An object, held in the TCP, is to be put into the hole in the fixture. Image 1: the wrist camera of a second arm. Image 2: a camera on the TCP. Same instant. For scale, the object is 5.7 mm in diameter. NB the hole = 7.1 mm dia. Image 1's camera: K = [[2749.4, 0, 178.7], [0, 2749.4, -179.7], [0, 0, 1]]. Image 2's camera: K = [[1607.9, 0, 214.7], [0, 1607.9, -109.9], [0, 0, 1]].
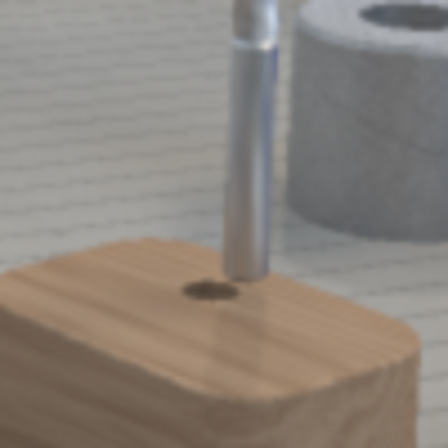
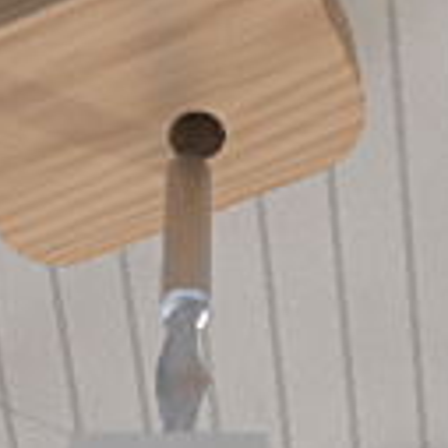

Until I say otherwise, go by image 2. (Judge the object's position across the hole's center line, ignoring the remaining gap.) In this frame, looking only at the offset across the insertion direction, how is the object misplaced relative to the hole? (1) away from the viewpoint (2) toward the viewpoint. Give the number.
1
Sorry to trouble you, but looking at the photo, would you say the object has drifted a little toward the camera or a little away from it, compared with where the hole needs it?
away
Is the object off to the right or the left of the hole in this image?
The left
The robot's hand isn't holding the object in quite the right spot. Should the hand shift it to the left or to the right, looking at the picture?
It should shift it to the right.
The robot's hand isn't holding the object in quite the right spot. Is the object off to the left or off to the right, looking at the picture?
It's off to the left.
